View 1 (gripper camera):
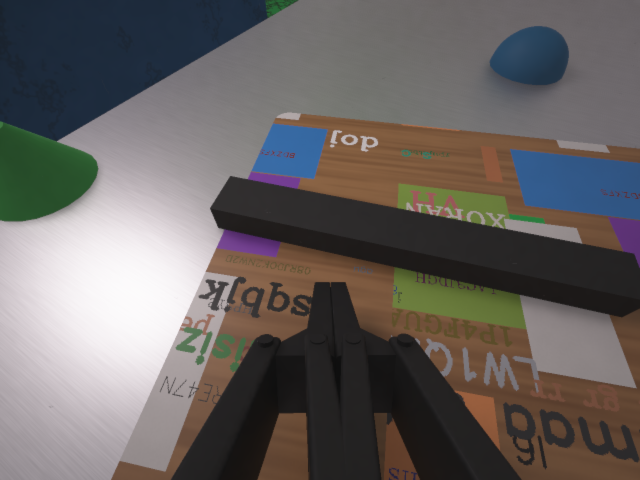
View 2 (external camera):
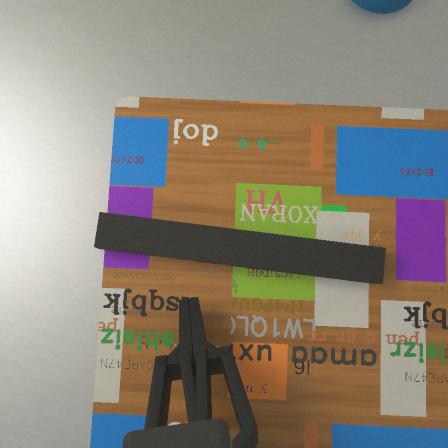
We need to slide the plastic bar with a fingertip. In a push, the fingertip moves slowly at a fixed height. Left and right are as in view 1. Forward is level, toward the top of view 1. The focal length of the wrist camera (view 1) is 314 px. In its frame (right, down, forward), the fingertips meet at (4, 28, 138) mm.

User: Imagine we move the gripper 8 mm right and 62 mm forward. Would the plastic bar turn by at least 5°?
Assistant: Yes
